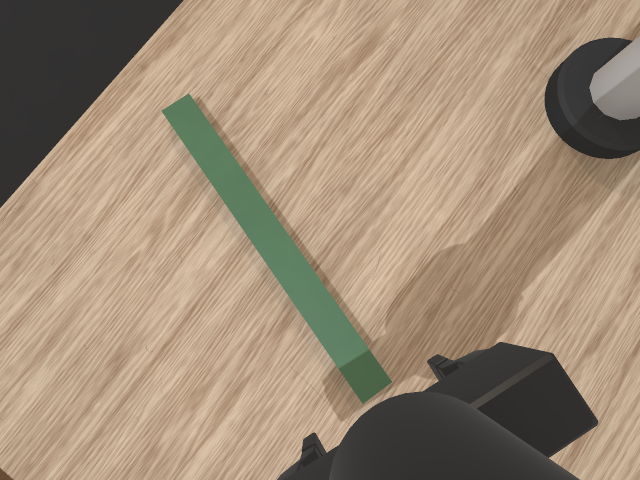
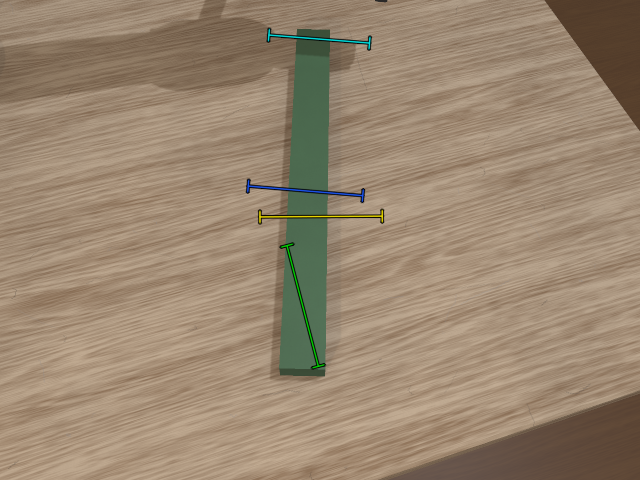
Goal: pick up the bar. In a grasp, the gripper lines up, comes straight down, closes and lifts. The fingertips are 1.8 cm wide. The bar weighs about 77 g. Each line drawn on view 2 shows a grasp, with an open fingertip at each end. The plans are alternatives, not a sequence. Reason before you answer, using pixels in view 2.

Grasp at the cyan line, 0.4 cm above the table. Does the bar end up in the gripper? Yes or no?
Open fingertips: (268, 35) and (369, 43)
Way in: clear.
The fingers overlap it by 0.9 cm from their tips.
Width at the pads: 2.4 cm
Once gripped, the pads press on it head-on.
Weight: about 77 g
Center of mass: (308, 176), 12.5 cm horizontally from the middle of where it's gripped
The pads can hold that.
Answer: Yes

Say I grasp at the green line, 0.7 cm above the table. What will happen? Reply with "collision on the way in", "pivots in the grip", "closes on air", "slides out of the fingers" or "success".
Open fingertips: (287, 245) and (318, 366)
Way in: a finger hits the bar at (301, 236).
Answer: collision on the way in
